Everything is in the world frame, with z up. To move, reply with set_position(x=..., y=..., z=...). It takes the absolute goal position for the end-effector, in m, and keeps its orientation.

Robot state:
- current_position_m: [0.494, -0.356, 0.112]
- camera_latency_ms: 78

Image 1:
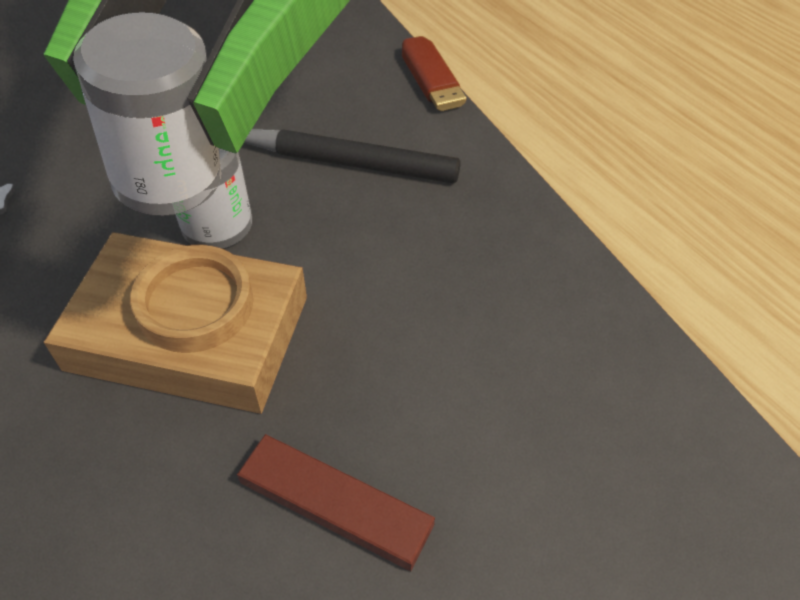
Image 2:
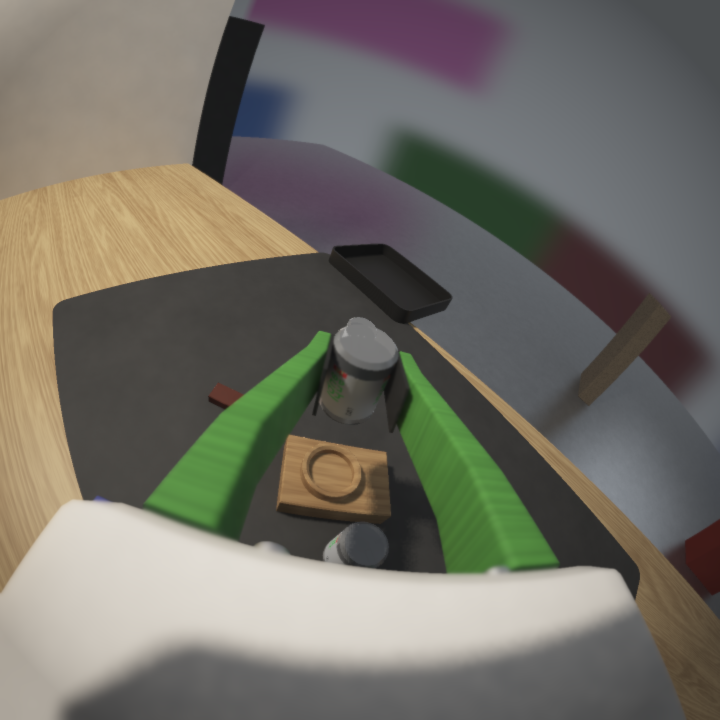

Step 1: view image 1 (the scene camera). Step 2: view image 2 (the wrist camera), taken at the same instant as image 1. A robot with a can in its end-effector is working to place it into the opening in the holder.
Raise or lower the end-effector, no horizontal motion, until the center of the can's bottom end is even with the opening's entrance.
set_position(x=0.494, y=-0.356, z=0.055)
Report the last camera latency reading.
78 ms
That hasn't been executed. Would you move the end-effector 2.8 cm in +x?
set_position(x=0.522, y=-0.356, z=0.112)
